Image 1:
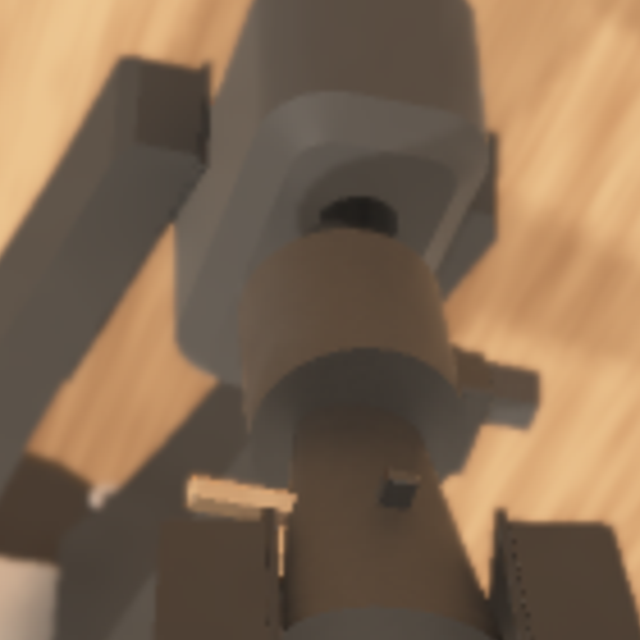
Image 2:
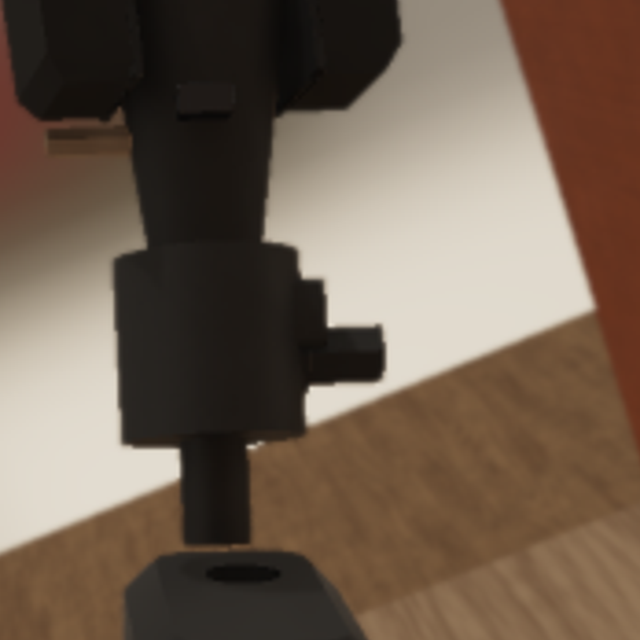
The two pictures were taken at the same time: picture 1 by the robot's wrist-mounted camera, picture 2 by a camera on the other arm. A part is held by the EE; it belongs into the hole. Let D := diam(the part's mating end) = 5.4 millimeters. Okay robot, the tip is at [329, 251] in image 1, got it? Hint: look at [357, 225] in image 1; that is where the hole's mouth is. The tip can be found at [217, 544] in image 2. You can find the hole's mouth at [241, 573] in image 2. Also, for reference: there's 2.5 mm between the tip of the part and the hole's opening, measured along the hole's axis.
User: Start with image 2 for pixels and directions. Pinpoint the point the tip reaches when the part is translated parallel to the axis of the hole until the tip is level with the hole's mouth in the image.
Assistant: [217, 576]

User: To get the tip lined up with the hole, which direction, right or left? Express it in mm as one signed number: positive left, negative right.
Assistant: -2

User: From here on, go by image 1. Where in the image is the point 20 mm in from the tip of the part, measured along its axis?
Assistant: [355, 419]

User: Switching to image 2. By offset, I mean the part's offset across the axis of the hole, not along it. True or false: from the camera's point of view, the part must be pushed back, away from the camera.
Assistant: True

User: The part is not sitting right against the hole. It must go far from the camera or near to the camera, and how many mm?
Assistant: Far from the camera, by 1 mm.

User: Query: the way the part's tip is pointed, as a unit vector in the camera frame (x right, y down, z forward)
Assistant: [0.05, 0.99, 0.10]

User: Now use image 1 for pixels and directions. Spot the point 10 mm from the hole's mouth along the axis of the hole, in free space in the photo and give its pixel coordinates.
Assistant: [363, 331]

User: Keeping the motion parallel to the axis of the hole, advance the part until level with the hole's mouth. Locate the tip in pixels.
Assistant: [328, 225]

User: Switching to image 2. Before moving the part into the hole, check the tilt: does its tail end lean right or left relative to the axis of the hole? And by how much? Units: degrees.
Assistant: 3 deg left

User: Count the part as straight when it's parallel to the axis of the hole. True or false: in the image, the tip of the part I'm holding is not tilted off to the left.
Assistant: True

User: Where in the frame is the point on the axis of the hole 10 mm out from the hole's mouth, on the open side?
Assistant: [243, 446]

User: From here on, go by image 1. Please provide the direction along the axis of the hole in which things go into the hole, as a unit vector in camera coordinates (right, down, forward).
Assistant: [-0.01, -0.81, 0.58]

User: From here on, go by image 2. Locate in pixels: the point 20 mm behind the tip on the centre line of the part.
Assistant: [206, 283]

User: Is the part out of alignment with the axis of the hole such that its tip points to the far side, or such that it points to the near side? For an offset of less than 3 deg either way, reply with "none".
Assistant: Near side
